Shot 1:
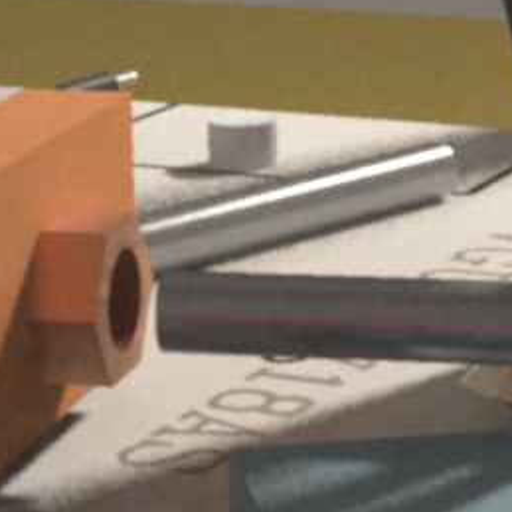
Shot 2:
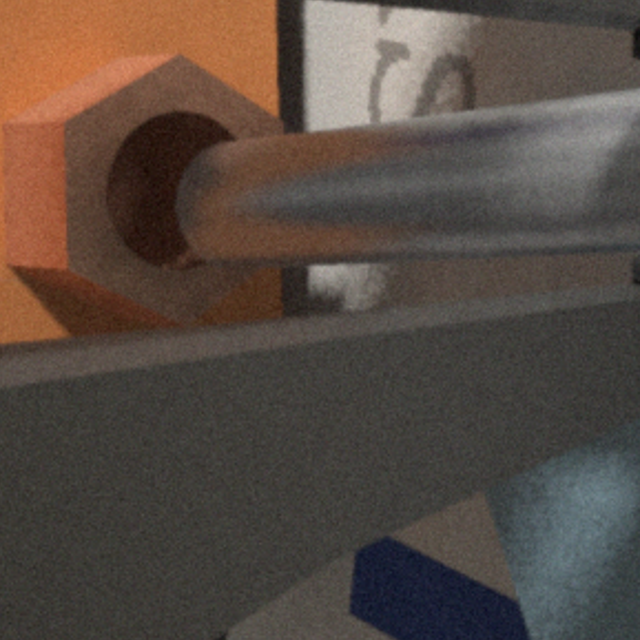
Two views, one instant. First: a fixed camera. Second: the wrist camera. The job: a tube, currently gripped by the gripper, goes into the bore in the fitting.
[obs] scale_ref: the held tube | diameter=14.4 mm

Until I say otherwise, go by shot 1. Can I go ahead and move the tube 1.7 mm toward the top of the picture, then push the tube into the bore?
Not yet. Tilt the tube's back end 4° nearer to the camera, pivoting on its tip. Then make that move, and push it straight in.
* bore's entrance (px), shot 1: (125, 299)
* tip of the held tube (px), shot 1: (164, 311)
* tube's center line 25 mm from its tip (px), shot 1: (305, 316)
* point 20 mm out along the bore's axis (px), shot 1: (234, 305)
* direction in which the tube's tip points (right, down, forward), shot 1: [-0.98, 0.00, 0.21]
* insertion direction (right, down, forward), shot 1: [-0.96, -0.01, 0.28]
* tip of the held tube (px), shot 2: (235, 205)
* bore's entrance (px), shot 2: (183, 190)
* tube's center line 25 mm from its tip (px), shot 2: (383, 192)
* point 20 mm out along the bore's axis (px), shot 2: (293, 192)
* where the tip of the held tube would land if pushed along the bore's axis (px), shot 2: (193, 204)
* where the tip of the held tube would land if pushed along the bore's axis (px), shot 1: (122, 308)
